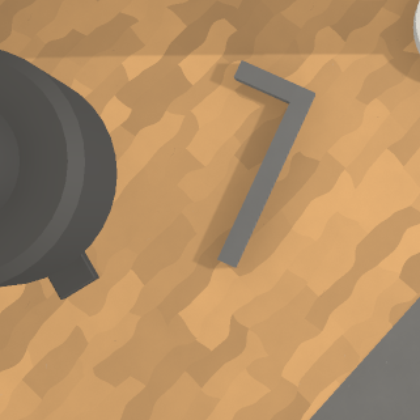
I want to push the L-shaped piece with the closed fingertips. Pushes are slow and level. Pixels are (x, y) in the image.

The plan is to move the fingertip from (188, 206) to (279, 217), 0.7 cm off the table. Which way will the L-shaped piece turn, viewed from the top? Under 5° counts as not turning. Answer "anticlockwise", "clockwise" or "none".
anticlockwise
